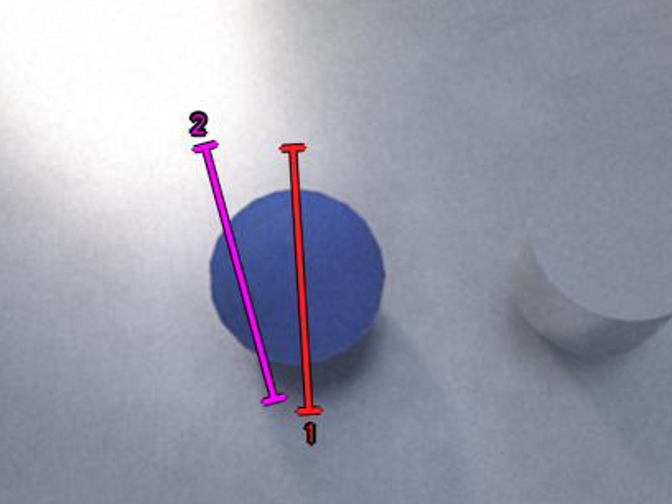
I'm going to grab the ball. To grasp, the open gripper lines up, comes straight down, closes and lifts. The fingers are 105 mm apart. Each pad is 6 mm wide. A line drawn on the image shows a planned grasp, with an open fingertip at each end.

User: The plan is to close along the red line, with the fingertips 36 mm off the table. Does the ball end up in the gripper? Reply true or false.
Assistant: true
